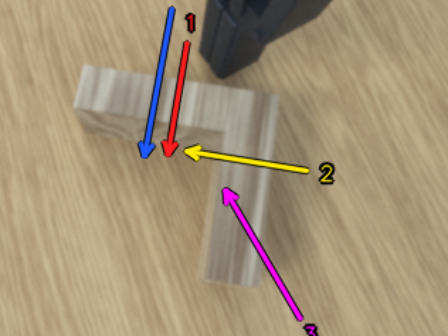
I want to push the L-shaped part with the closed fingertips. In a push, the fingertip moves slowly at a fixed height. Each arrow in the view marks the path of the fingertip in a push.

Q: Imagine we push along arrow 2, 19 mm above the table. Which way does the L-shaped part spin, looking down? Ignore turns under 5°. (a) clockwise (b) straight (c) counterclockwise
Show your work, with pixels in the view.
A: The push goes from (307, 170) to (187, 151).
In the view, it goes mostly left.
The center of mass is at (198, 154).
The push's line passes through the center of mass.
Pushing left, through the center of mass, slides it with almost no turn.
Answer: b
